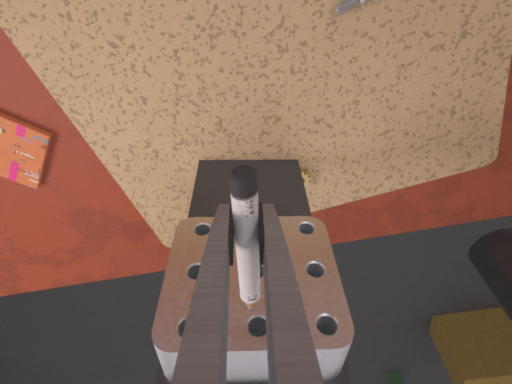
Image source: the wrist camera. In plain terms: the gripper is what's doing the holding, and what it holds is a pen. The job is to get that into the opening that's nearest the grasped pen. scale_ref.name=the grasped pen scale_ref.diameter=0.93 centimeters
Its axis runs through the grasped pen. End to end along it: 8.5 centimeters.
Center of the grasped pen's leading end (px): [251, 310]
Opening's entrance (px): [258, 325]
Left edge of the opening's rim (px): [247, 325]
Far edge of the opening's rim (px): [258, 316]
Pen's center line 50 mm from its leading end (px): [247, 243]
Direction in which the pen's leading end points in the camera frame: [0.02, 0.76, 0.65]
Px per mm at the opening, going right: 1.9
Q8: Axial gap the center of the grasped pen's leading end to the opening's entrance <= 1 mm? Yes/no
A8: No
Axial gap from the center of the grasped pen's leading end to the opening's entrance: 14 mm
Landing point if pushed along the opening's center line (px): [251, 326]
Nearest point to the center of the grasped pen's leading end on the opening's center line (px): [258, 309]
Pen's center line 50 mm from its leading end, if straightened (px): [251, 238]
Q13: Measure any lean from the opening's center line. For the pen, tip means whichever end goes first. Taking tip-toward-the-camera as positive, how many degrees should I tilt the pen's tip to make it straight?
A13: 3 degrees
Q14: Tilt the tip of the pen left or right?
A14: Left
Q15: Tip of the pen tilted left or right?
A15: Right
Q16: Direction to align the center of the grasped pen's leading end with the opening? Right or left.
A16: Right
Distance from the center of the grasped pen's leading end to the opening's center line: 4 mm
